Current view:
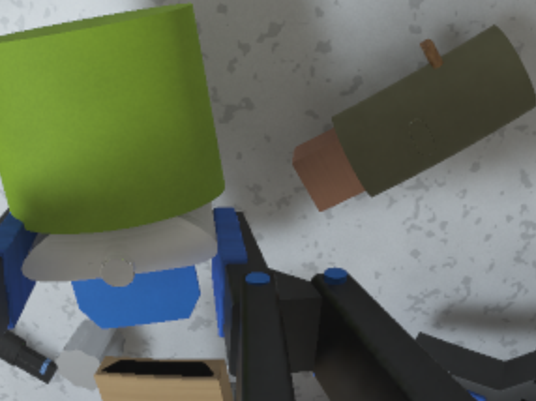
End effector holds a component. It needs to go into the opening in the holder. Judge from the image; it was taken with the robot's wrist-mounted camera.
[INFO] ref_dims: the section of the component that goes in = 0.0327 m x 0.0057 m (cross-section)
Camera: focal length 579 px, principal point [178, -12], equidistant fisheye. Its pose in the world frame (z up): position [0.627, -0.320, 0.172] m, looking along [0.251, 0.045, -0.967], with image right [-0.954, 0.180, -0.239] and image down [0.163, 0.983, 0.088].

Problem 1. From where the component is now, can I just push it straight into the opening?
No. Roll the component 14 degrees clockwise, as seen from its tail end. Then guide it straight in.

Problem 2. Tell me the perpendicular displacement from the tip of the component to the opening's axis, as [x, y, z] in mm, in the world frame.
[0.0, 0.0, 0.2]

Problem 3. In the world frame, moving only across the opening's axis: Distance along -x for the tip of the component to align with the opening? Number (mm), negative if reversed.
0.0

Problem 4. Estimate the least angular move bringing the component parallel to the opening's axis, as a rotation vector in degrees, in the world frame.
[0, 0, 0]
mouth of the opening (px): [158, 368]
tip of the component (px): [145, 320]
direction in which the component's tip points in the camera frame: [0.18, 0.98, 0.04]
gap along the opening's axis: 18.0 mm
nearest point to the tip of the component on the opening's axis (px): [145, 320]
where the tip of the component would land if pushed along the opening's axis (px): [158, 367]
